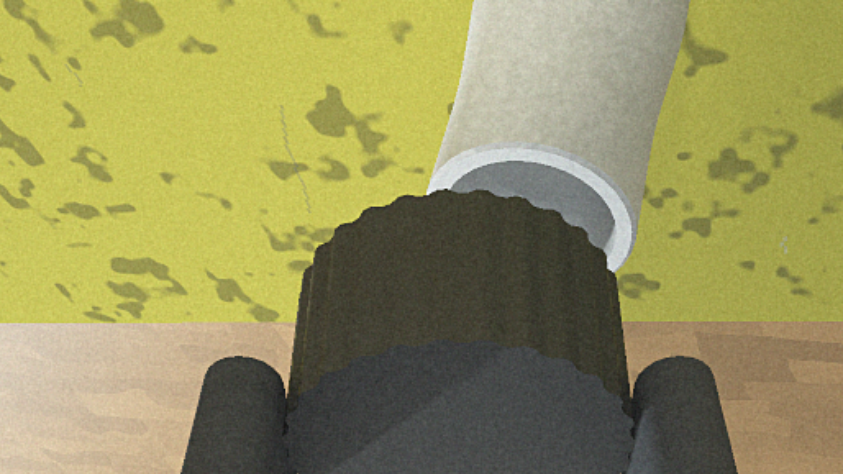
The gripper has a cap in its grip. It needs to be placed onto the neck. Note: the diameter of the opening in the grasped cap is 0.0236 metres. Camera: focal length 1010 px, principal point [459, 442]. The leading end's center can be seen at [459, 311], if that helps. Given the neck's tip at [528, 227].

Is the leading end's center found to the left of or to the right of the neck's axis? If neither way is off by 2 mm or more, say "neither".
left
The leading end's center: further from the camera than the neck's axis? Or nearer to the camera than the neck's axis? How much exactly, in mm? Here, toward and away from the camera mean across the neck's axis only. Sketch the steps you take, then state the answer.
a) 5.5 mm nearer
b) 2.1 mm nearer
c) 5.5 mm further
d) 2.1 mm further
Leading end at [459, 311], neck at [528, 227]
Gap along the axis ≈ 16.7 mm
Pushed straight on, it lands at [494, 179]
Its miss has a component of 38.1 px nearer to the camera
Scale that way ≈ 6.87 px/mm
Offset = 38.1 / 6.87 = 5.5 mm
Answer: a
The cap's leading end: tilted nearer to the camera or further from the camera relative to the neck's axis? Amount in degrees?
further, 6 degrees
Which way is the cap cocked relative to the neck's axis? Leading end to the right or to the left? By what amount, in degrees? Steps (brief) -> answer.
Leading end at [459, 311]
10 mm back along its center line: [459, 398]
If it were straight, that would be at [434, 402]
The difference has a component of 22.9 px to the right
At about 11.63 px/mm, that's 22.9 / 11.63 = 2.0 mm
Its back end leans asin(2.0 / 10) = 12° that way, so its leading end points to the left
Answer: left, 12 degrees
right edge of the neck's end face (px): [627, 252]
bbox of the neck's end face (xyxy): [429, 148, 631, 293]
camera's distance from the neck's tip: 10.8 cm
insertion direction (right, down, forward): [0.21, -0.85, 0.49]
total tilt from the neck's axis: 13 degrees
